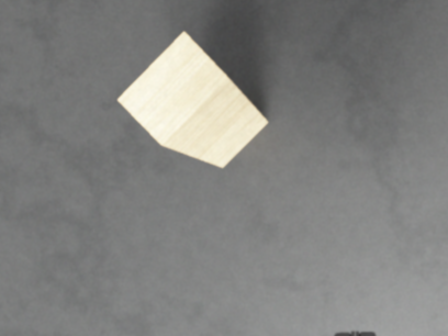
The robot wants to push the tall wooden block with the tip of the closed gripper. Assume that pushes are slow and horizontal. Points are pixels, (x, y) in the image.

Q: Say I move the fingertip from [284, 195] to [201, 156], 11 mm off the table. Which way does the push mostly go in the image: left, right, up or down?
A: left

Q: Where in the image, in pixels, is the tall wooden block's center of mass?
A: [207, 113]

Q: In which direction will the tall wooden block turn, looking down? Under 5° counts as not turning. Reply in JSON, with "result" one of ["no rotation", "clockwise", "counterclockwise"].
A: {"result": "clockwise"}
